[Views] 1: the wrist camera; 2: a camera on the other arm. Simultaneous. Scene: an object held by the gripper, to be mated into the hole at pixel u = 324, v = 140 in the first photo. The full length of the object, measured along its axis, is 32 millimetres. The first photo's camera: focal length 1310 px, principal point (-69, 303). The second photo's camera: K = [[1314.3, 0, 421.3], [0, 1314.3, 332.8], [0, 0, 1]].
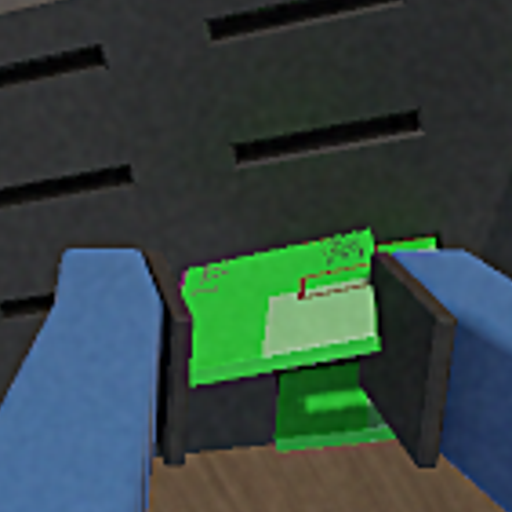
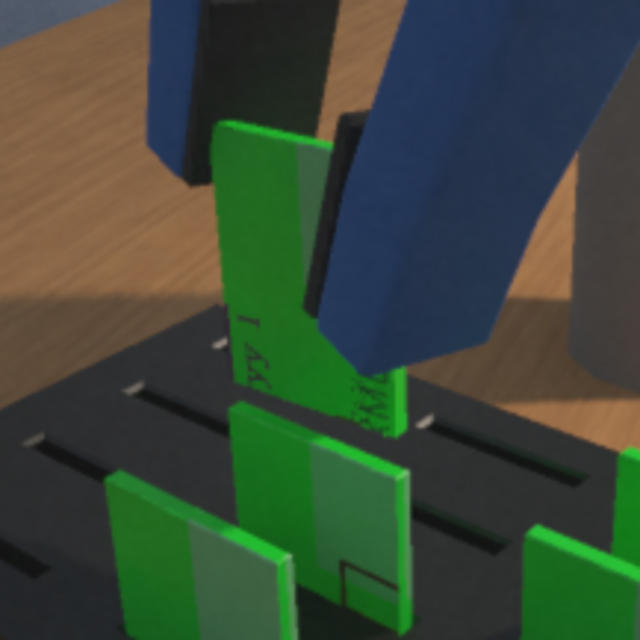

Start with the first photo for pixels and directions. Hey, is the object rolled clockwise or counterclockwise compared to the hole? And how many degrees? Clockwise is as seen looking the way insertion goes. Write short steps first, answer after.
Across its leading end, its midline runs from (185, 277) to (371, 236)
Matched to the hole, that would run from (184, 271) to (372, 242)
So it's rolled about 4° counterclockwise
Final answer: counterclockwise, 4°
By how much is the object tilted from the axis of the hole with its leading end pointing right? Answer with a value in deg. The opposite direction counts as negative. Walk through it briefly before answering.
Leading end at (276, 257)
30 mm back along its center line: (263, 356)
If it were straight, that would be at (263, 356)
The difference has a component of 0.0 px left
At about 9.42 px/mm, that's 0.0 / 9.42 = 0.0 mm
Its back end leans asin(0.0 / 30) = 0° that way
Final answer: 0
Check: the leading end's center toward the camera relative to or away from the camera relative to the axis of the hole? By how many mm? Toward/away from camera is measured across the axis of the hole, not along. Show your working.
The first photo: leading end at (276, 257), hole at (324, 140)
The second photo: leading end at (315, 405), hole at (418, 511)
Let g be the gap along the axis, d the offset away from the first photo's camera, and s the offset to the right in the first photo
s ≈ -4.8 mm
In the first photo it looks 15.1 mm out along the axis: 0.28 g + 0.96 d + 0.04 s = 15.1
In the second photo it looks 12.2 mm out along the axis: 0.82 g - 0.34 d - 0.45 s = 12.2
Solving: g = 16.8 mm, d = 11.0 mm
Final answer: away, 11.0 mm
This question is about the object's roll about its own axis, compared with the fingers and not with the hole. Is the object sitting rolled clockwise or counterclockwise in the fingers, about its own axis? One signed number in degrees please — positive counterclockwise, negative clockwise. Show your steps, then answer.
Across its leading end, its midline runs from (185, 277) to (371, 236)
Square in the fingers, that would run from (182, 248) to (373, 266)
So it's rolled about 20° counterclockwise
Final answer: 20
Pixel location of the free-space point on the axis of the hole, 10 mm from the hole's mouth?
(323, 161)
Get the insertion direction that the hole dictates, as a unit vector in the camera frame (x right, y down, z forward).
[0.28, -0.39, 0.88]
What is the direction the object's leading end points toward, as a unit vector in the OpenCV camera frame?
[0.28, -0.39, 0.88]
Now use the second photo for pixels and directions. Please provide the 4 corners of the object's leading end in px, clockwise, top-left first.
(230, 381), (242, 374), (406, 430), (395, 439)
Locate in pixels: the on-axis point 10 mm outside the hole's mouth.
(417, 441)
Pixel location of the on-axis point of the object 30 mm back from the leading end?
(302, 157)
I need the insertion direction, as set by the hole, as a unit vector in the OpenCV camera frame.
[0.01, 0.89, 0.45]
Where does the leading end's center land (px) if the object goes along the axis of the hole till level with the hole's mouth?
(322, 525)
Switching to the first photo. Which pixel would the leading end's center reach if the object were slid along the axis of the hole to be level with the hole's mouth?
(281, 214)
